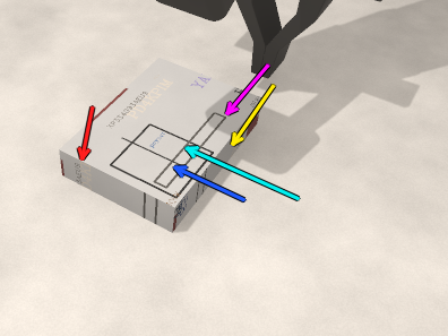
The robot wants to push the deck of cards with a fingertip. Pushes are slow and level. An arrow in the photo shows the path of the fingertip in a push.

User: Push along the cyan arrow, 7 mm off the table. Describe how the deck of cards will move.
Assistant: It slides along with almost no turn.
